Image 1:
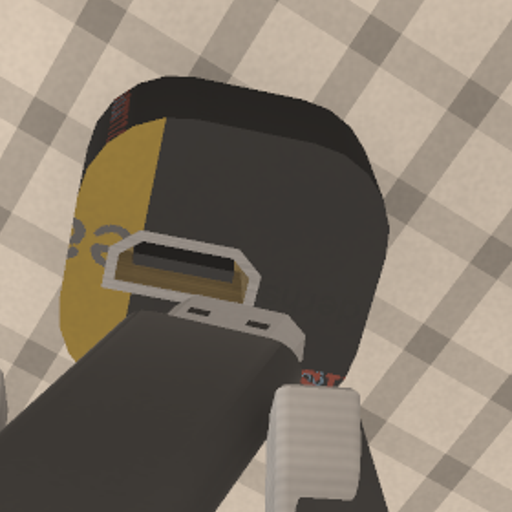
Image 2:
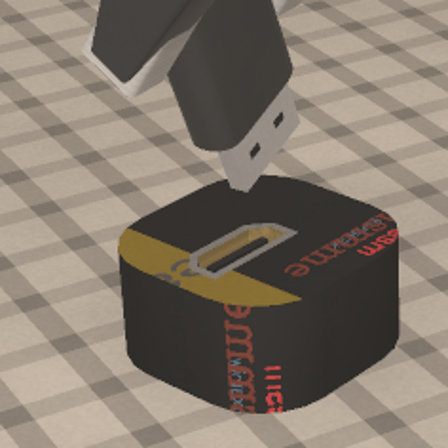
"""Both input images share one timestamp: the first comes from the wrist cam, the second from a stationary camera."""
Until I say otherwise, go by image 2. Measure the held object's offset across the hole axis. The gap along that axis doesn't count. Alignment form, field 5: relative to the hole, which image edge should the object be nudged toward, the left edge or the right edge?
Left edge
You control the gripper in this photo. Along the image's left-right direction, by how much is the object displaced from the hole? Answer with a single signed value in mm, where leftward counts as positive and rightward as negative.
-4 mm
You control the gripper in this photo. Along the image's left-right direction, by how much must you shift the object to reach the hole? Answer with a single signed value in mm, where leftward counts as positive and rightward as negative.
+4 mm
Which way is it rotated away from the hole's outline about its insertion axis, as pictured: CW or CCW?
CCW
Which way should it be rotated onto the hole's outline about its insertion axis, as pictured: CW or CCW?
CW
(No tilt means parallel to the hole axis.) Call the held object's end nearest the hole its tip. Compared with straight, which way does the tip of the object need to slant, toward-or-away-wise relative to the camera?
Toward the camera
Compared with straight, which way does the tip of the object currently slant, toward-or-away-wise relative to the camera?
Away from the camera
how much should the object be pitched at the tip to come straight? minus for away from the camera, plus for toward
+17°
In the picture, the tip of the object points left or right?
right
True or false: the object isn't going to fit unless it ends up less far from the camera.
True
